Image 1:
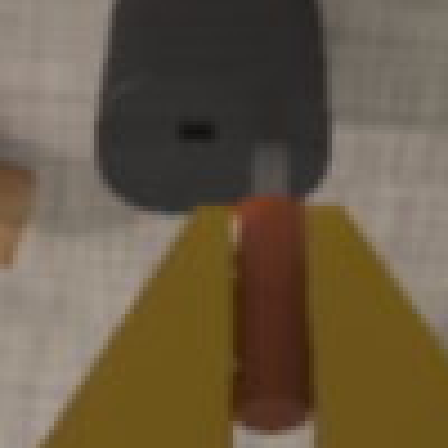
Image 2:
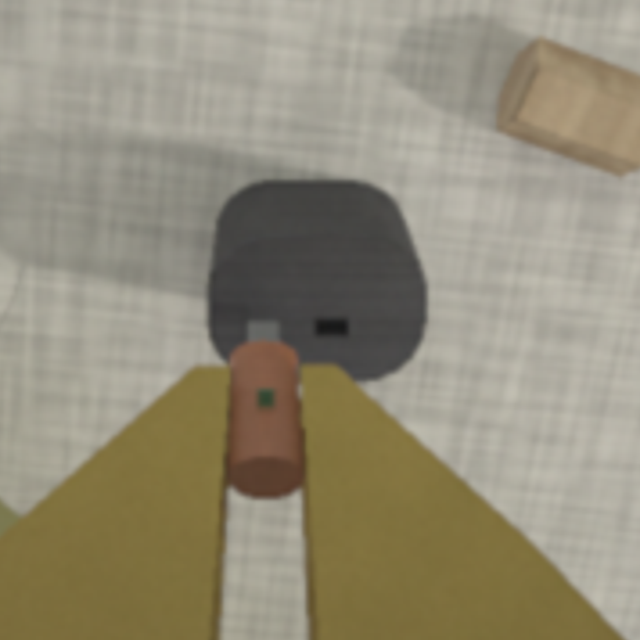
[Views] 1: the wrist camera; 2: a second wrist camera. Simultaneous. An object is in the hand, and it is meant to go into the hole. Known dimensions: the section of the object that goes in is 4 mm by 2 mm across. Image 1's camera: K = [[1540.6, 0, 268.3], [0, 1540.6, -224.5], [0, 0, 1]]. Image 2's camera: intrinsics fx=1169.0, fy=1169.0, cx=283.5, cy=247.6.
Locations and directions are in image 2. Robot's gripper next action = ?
Move the object 0.89 cm right and 0.16 cm farther from the camera. Then slide it straight in.

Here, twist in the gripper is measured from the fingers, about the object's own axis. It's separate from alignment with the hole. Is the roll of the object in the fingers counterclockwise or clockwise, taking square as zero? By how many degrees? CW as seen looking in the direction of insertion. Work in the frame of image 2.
Hard to tell from this view: somewhere between 16° clockwise and 15° counterclockwise. A closer look or another angle would help.
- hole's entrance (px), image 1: (197, 131)
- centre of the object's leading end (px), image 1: (270, 150)
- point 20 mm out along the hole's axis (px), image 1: (191, 243)
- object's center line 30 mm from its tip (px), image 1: (271, 340)
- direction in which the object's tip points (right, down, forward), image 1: [0.00, -0.44, 0.90]
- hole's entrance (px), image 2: (331, 327)
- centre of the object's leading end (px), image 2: (263, 328)
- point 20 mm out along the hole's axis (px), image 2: (339, 395)
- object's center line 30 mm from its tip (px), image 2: (265, 433)
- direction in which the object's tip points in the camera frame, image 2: [-0.02, -0.30, 0.95]
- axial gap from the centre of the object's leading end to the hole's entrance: 0.27 cm
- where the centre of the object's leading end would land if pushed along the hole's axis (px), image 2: (263, 320)
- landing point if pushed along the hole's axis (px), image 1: (270, 137)

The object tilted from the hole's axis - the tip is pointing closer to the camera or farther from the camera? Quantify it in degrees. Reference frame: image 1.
closer, 2°

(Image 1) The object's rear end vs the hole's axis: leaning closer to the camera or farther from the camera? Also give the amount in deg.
farther, 2°

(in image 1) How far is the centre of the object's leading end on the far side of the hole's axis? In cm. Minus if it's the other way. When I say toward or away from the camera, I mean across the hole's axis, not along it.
0.07
